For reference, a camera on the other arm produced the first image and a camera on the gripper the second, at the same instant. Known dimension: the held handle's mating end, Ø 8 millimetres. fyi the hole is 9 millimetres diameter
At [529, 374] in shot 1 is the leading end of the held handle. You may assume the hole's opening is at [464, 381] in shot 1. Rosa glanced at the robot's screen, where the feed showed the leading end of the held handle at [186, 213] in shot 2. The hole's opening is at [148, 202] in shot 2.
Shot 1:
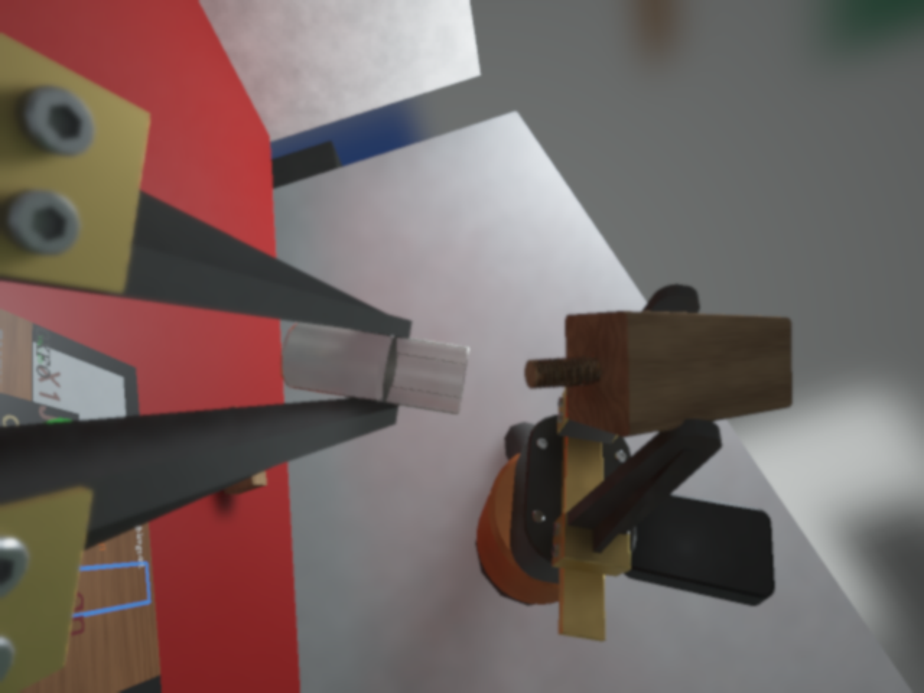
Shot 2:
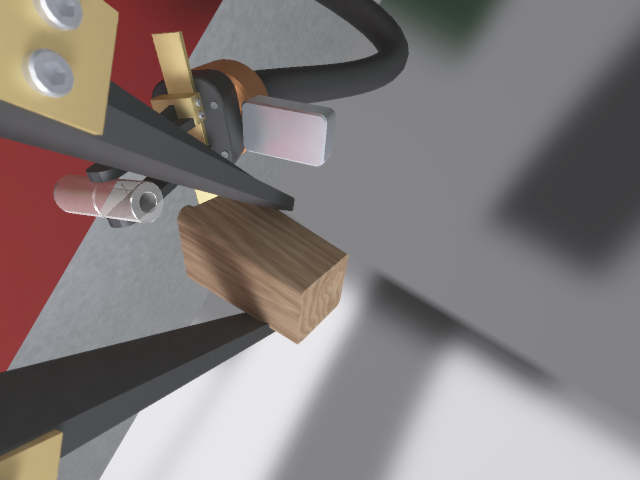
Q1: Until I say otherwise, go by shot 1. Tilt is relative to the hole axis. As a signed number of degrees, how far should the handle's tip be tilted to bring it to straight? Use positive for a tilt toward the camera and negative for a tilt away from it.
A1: -17.2°

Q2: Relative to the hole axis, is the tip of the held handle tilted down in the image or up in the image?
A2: down

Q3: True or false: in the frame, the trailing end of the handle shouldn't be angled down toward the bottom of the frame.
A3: False

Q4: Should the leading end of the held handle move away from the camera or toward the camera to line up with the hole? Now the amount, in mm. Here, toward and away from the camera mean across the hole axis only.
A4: away, 2.4 mm

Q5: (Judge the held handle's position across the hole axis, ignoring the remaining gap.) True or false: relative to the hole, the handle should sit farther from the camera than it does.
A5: True

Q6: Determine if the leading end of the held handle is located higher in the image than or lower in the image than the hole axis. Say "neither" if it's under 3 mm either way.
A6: higher
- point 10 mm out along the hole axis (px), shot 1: [501, 387]
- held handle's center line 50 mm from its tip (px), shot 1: [690, 364]
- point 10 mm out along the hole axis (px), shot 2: [167, 204]
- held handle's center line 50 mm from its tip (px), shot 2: [273, 267]
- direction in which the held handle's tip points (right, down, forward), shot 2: [-0.79, -0.43, 0.43]
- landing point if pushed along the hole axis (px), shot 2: [155, 209]
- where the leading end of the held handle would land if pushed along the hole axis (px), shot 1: [466, 364]

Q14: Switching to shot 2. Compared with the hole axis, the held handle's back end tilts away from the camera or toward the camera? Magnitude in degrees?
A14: toward, 9.5°

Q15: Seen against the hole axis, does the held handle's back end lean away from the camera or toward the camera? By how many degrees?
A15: toward, 9.5°
